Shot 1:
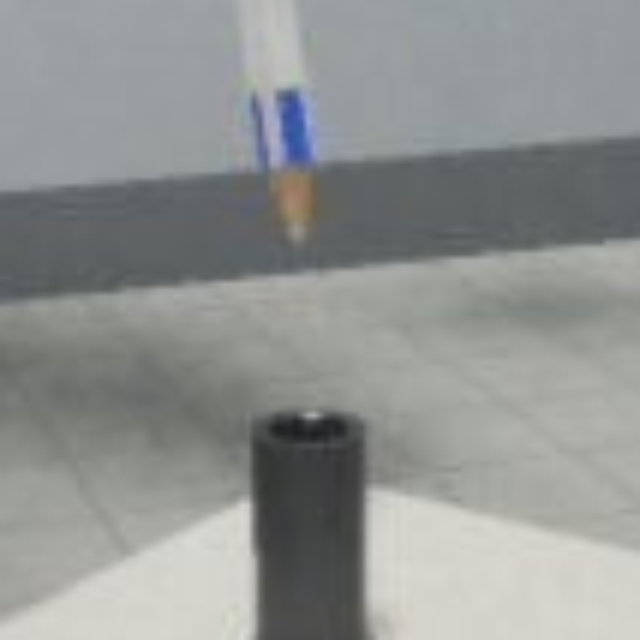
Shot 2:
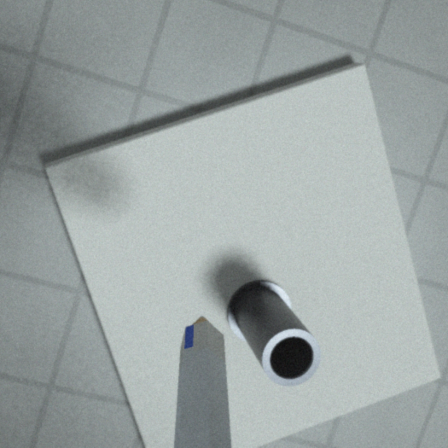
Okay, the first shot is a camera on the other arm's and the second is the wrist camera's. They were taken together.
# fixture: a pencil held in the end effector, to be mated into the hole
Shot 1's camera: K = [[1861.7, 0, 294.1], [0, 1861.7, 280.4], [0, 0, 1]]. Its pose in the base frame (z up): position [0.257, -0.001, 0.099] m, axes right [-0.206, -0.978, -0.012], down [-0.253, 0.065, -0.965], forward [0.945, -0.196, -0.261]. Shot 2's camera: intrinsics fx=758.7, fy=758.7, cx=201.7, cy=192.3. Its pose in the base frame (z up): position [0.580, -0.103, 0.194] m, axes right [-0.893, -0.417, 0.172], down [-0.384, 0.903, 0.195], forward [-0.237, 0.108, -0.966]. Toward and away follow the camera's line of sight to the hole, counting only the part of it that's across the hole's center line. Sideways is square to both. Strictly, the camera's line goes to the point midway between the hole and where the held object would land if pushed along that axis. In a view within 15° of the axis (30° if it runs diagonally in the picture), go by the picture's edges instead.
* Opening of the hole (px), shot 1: (308, 427)
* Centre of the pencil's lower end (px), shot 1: (301, 246)
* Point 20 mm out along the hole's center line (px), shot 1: (307, 288)
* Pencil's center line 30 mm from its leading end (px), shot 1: (274, 51)
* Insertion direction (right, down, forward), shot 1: [0.01, 0.97, 0.26]
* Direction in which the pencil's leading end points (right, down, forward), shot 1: [0.14, 0.98, 0.14]
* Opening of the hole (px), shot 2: (291, 357)
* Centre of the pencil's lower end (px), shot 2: (202, 317)
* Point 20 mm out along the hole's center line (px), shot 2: (315, 391)
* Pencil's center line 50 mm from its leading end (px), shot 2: (202, 432)
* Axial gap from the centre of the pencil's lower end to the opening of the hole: 17 mm
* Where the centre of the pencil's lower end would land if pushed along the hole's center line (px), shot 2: (190, 293)
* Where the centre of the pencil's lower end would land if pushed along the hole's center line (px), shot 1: (302, 355)
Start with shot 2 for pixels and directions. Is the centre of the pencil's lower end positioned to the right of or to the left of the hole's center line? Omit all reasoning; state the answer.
Left
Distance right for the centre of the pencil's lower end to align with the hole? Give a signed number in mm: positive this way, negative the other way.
+14
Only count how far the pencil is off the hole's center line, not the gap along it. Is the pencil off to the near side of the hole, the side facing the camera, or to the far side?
near
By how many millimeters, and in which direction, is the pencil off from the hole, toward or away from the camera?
31 mm toward the camera
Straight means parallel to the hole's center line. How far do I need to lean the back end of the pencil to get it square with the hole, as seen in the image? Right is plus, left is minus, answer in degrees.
9°
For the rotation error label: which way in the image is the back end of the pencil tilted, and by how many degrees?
Left, 9°
